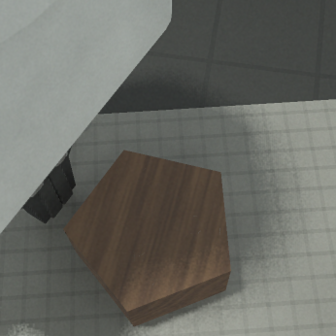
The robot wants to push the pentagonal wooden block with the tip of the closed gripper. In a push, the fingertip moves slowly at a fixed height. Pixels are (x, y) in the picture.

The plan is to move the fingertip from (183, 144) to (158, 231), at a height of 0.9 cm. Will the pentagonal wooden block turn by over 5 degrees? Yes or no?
No
